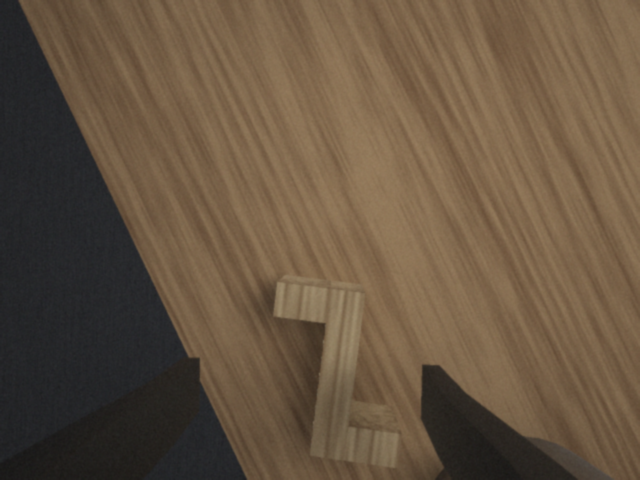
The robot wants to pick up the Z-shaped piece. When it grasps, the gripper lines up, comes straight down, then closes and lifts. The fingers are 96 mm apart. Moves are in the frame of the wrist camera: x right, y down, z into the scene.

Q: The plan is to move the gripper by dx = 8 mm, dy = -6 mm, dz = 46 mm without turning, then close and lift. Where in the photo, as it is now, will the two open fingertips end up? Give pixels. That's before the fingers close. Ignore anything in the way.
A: (240, 342) and (413, 347)

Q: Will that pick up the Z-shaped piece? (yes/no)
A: yes
